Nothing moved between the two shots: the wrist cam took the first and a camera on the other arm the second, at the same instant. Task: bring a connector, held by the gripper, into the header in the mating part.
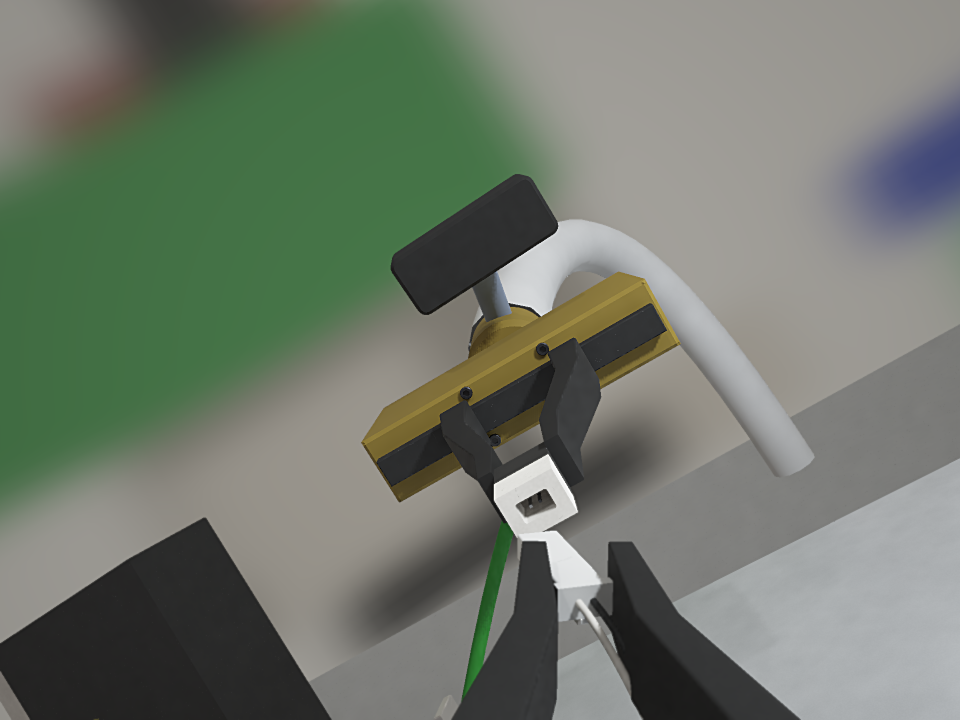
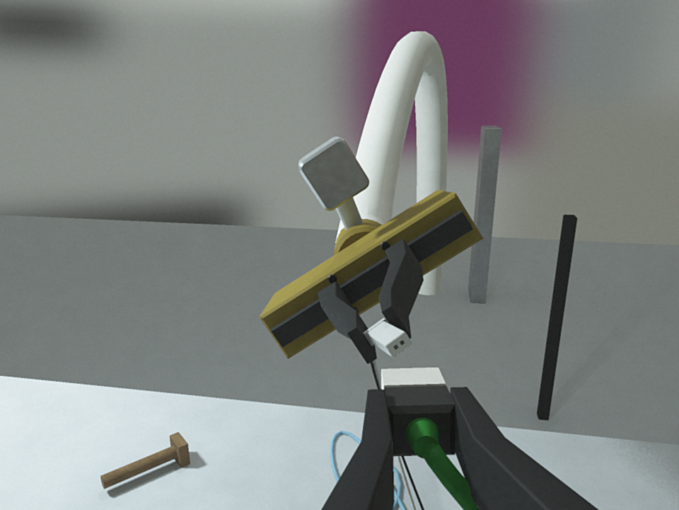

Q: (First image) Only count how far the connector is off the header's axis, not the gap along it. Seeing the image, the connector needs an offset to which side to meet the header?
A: The right
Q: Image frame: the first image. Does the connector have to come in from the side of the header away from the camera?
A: No
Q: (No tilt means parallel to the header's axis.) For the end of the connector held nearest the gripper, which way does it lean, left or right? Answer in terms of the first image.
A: right
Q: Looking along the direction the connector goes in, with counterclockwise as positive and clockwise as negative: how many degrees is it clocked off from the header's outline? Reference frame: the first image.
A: -31°
